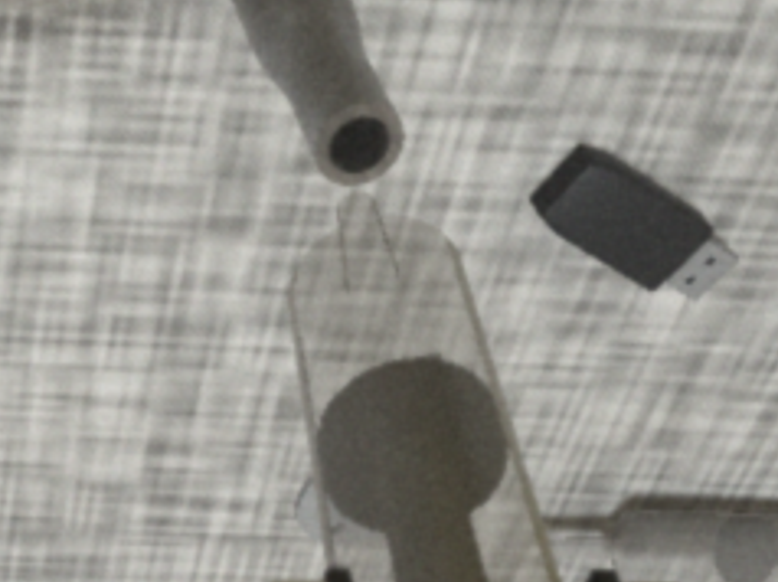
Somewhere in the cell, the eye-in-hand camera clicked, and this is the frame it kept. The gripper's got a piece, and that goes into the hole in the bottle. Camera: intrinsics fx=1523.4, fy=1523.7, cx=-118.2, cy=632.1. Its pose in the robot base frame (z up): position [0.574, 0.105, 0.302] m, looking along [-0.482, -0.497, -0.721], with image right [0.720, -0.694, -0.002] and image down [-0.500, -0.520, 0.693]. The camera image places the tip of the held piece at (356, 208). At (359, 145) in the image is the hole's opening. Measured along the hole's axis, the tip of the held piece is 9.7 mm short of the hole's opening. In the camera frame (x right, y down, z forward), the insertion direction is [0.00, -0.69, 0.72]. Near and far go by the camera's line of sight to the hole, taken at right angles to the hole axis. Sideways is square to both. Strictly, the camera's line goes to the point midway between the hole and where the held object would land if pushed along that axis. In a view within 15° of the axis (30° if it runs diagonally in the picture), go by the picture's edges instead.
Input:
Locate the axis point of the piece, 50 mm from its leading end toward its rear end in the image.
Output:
(412, 457)
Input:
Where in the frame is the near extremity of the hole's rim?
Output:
(348, 121)
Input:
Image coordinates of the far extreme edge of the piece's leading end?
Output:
(363, 224)
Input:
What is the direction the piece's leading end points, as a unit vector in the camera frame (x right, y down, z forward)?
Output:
[0.11, -0.68, 0.72]
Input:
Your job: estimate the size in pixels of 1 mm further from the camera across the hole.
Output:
7.0
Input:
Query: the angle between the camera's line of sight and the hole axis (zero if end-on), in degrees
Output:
31 deg
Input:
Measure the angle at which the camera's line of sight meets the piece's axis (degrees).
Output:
29 deg
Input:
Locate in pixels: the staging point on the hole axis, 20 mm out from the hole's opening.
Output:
(398, 226)
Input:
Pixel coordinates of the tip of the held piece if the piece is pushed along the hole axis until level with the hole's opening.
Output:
(339, 170)
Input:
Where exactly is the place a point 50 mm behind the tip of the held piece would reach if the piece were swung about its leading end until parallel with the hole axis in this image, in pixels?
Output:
(470, 461)
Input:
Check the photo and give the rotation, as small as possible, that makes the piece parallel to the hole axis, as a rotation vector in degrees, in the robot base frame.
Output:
[5, 4, 0]
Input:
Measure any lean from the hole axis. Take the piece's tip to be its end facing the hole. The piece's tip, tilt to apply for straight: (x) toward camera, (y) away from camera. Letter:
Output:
x
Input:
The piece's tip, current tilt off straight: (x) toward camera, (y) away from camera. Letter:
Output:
y
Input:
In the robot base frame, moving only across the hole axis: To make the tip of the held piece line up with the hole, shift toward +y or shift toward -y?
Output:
+y
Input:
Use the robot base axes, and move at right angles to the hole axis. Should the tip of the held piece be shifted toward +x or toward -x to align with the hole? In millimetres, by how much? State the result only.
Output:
+x, 3.7 mm
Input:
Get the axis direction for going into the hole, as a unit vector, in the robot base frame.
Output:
[0.00, 0.00, -1.00]
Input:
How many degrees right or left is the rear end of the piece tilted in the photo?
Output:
5° left.
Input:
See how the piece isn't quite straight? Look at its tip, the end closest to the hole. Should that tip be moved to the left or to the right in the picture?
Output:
Left
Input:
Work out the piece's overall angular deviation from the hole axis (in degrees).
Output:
6 deg
